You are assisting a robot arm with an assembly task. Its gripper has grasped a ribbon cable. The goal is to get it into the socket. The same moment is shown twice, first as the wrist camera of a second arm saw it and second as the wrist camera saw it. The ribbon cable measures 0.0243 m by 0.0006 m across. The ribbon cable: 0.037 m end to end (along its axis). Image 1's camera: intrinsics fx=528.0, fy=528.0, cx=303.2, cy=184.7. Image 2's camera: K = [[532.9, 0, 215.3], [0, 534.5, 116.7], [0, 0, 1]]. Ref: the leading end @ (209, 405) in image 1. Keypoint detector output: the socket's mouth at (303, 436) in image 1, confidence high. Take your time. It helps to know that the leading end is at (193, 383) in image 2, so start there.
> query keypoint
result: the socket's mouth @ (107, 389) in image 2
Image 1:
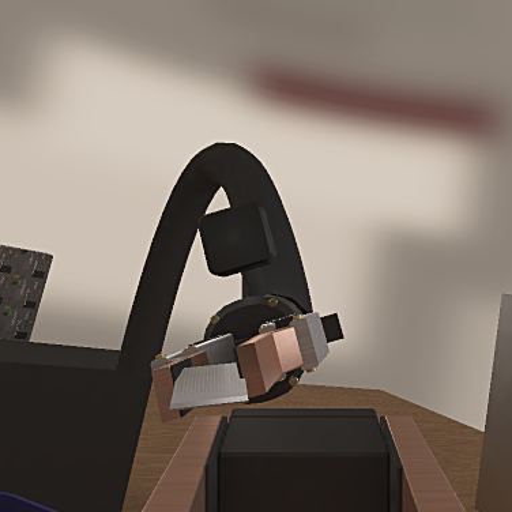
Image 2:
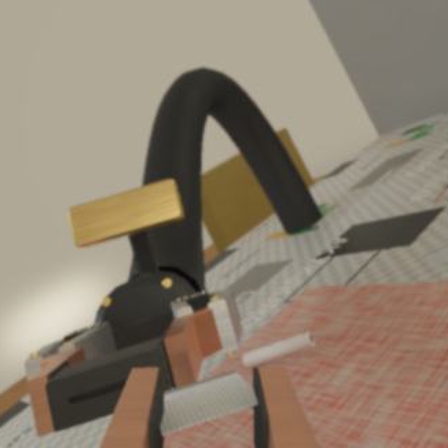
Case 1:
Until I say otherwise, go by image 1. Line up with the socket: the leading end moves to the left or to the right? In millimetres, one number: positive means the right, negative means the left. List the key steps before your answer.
Leading end at (209, 405), socket at (303, 436)
Gap along the axis ≈ 22.8 mm
Pushed straight in, it lands at (194, 441)
Its miss has a component of 105.9 px to the left
Scale that way ≈ 3.72 px/mm
Offset = 105.9 / 3.72 = 28.5 mm
Answer: 28.5
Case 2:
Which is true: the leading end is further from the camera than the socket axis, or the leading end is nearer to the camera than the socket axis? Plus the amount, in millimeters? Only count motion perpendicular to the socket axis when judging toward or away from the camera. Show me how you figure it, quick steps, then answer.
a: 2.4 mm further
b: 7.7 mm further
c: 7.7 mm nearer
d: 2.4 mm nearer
Image 1: leading end at (209, 405), socket at (303, 436)
Image 2: leading end at (193, 383), socket at (107, 389)
Let g be the gap along the axis, d the offset away from image 1's camera, and s the offset to the right in image 1
s ≈ -28.5 mm
In image 1 it looks 8.6 mm out along the axis: 0.43 g - 0.88 d - 0.19 s = 8.6
In image 2 it looks -14.8 mm out along the axis: 0.28 g + 0.42 d + 0.86 s = -14.8
Solving: g = 23.1 mm, d = 7.7 mm
Answer: b
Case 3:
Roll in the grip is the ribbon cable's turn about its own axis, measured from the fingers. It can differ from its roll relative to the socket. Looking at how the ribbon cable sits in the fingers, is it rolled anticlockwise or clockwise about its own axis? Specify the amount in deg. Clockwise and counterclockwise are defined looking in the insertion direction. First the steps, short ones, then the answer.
Across its leading end, its midline runs from (170, 409) to (247, 401)
Square in the fingers, that would run from (172, 418) to (245, 392)
So it's rolled about 14° anticlockwise
Answer: Anticlockwise, 14°
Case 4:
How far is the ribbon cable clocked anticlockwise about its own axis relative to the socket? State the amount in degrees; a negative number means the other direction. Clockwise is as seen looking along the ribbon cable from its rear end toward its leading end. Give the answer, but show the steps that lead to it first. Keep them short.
Across its leading end, its midline runs from (170, 409) to (247, 401)
Matched to the socket, that would run from (170, 408) to (247, 403)
So it's rolled about 3° clockwise
Answer: -3
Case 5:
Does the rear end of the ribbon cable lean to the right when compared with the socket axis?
No
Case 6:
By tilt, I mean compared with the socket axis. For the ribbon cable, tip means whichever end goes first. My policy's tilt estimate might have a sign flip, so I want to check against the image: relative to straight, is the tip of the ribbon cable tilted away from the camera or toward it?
The tip is tilted toward the camera.
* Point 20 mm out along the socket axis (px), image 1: (303, 405)
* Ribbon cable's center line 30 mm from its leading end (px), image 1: (210, 372)
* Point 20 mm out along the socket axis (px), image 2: (95, 408)
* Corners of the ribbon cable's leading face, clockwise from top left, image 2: (153, 395), (232, 370), (232, 372), (154, 397)
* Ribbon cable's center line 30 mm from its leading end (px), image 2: (210, 409)
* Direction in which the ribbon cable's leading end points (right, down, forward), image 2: [-0.17, 0.27, 0.95]
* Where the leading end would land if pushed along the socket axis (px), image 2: (195, 366)
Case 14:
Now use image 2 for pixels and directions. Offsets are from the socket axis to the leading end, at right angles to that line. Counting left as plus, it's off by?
-28.6 mm
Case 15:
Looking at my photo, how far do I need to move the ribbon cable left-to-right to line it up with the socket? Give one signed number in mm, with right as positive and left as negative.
-28.6 mm
